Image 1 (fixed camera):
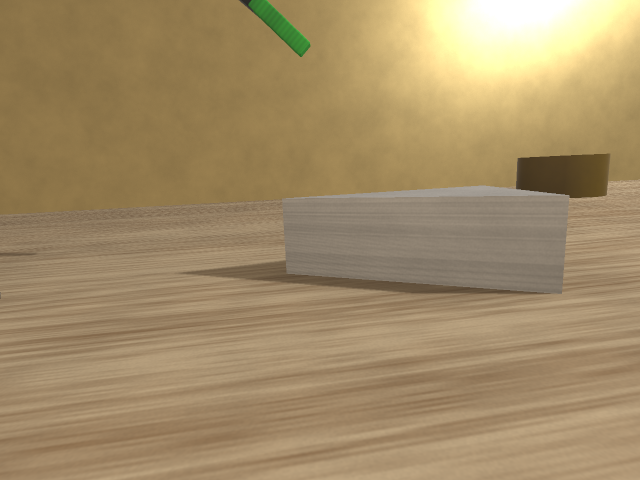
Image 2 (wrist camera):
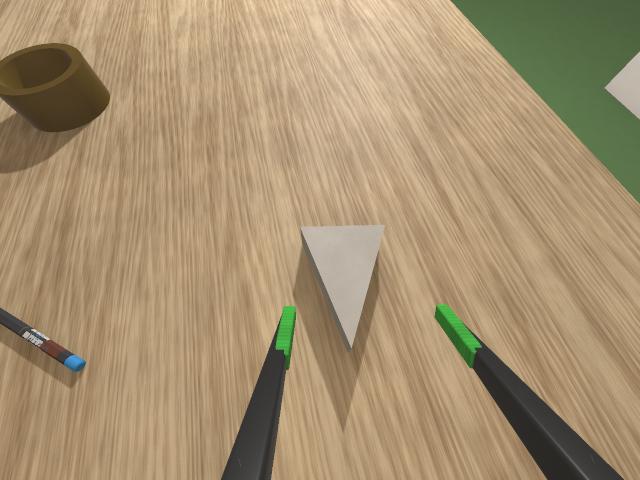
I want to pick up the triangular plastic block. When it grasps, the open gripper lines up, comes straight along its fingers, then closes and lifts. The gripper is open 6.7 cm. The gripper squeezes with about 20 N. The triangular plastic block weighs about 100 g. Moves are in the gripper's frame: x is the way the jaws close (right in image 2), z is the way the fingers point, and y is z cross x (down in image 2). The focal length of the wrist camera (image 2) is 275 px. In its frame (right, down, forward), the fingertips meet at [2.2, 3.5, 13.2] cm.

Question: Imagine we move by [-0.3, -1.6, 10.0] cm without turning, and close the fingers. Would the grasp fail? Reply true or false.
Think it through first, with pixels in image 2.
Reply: Open fingertips: [301, 226] and [383, 225]
Their height above the table: 4.2 cm
Way in: clear.
Between the pads: nothing. They close 1.0 cm to the side of it.
Answer: true

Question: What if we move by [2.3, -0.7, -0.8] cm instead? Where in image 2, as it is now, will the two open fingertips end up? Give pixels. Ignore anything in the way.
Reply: [345, 308] and [495, 306]

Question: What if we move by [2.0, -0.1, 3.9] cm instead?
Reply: [332, 275] and [441, 274]
